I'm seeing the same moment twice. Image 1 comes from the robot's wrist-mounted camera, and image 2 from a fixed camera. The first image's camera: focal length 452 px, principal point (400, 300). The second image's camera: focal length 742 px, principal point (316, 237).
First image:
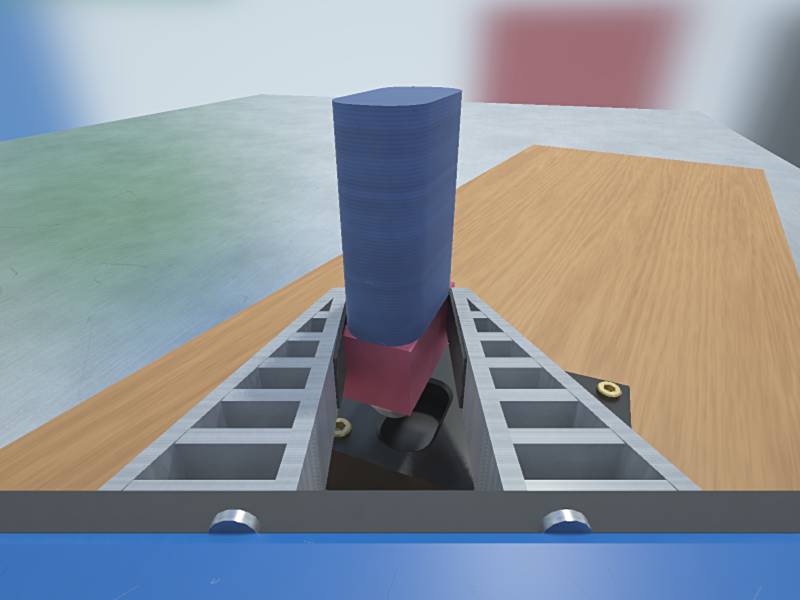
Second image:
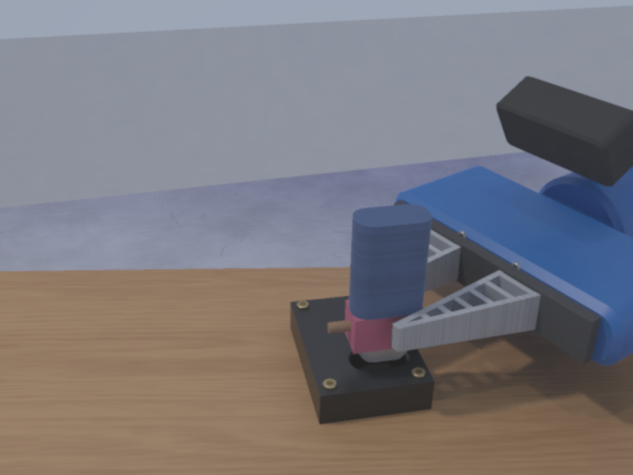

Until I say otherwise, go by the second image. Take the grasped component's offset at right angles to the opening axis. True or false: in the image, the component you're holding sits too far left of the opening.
False
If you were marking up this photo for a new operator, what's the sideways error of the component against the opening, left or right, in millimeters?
Right, 1.4 mm
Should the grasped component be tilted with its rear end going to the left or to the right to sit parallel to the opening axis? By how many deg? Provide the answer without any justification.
0.0°
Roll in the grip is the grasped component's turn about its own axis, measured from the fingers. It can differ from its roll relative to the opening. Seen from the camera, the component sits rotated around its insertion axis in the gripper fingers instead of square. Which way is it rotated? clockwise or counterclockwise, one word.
clockwise
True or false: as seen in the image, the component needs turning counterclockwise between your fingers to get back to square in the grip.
True
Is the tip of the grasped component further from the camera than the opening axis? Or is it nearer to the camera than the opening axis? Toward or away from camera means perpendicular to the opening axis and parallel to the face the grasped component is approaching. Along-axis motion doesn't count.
Nearer
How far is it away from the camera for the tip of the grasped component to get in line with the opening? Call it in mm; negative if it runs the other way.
3.8
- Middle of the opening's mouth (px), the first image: (416, 410)
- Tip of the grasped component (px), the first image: (401, 392)
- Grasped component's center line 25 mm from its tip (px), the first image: (401, 308)
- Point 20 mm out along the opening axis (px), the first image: (417, 347)
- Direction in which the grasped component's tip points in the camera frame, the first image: [0.00, 0.86, 0.50]
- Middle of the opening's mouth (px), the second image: (378, 357)
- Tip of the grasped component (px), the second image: (382, 354)
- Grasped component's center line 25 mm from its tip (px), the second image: (385, 307)
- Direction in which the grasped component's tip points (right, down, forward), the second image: [-0.02, 0.87, 0.49]
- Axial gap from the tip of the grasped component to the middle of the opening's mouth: 5.0 mm
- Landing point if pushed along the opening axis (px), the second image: (381, 363)
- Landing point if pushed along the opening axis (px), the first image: (401, 406)
